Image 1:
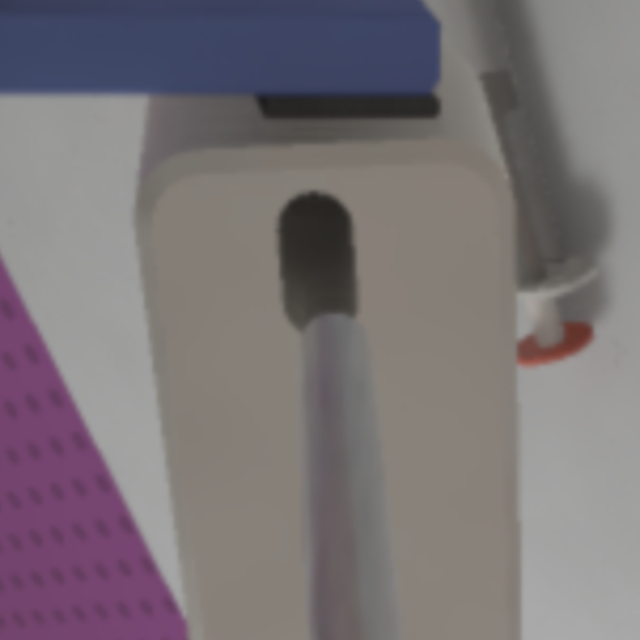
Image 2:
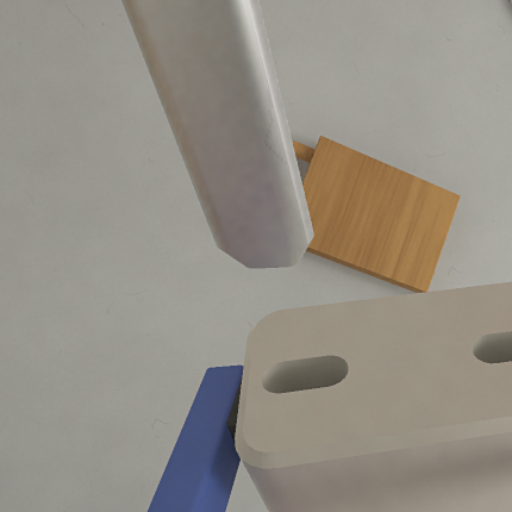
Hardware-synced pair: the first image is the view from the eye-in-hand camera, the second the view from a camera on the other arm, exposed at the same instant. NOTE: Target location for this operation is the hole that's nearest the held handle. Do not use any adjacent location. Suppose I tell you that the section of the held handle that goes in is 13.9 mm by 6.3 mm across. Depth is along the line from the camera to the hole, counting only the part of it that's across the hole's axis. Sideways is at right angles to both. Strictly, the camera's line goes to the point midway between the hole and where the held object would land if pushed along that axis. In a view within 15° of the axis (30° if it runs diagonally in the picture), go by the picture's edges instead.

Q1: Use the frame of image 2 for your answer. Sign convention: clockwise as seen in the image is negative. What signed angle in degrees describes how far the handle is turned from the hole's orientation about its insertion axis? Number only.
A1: -6
